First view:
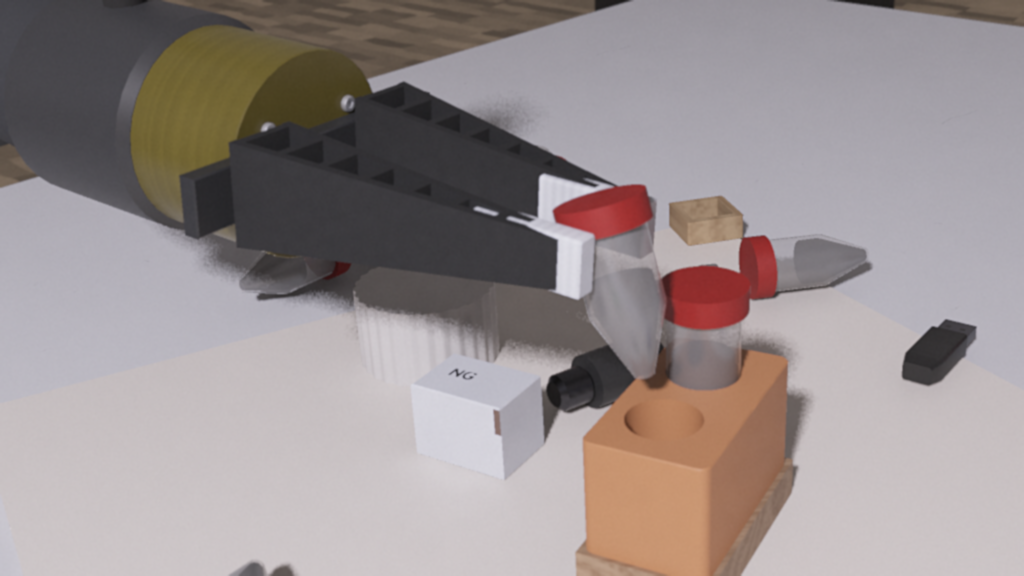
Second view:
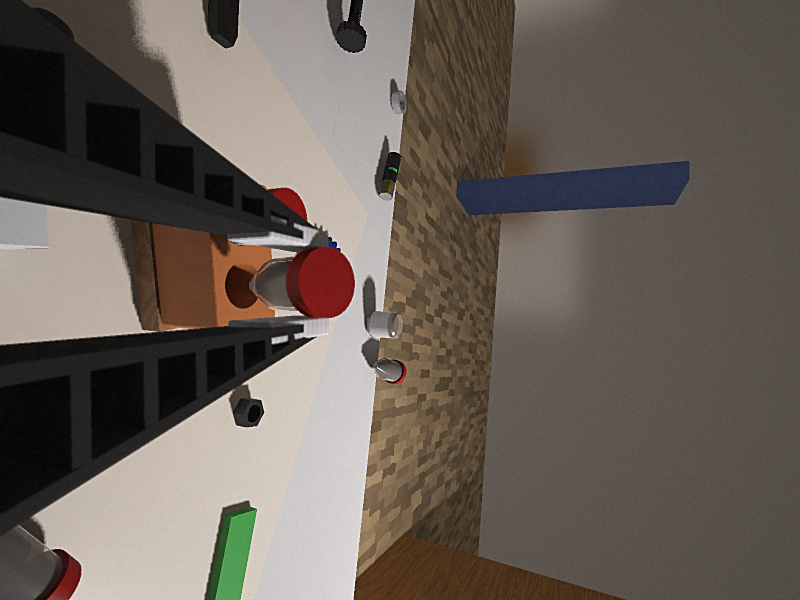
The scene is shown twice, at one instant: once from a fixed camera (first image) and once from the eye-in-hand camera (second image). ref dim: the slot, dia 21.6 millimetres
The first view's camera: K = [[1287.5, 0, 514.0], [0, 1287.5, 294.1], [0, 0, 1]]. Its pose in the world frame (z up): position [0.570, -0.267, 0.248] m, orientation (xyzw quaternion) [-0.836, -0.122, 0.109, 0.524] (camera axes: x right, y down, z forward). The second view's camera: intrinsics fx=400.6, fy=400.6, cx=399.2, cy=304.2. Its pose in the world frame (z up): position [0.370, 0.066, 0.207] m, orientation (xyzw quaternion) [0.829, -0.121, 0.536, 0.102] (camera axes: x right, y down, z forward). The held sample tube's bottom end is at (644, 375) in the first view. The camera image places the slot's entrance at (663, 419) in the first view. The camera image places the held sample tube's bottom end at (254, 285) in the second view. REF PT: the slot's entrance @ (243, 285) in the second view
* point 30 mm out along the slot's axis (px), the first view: (663, 319)
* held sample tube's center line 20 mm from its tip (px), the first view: (626, 305)
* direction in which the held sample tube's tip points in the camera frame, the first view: [0.26, 0.94, 0.23]
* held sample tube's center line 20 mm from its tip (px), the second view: (280, 284)
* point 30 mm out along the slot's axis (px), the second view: (296, 286)
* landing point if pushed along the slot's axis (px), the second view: (234, 284)
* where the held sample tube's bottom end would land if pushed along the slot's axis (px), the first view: (645, 413)

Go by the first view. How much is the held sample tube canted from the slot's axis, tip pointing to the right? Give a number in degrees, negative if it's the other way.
13

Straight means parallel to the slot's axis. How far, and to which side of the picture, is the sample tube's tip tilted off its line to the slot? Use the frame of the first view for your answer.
13° to the right

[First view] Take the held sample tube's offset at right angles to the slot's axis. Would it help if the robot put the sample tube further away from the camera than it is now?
No

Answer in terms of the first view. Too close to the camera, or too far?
Too far.

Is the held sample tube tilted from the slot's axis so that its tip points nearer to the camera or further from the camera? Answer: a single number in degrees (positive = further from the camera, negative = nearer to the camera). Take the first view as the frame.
-10

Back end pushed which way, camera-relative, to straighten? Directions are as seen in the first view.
Toward the camera.

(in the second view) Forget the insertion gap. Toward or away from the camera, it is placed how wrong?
Too much toward the camera
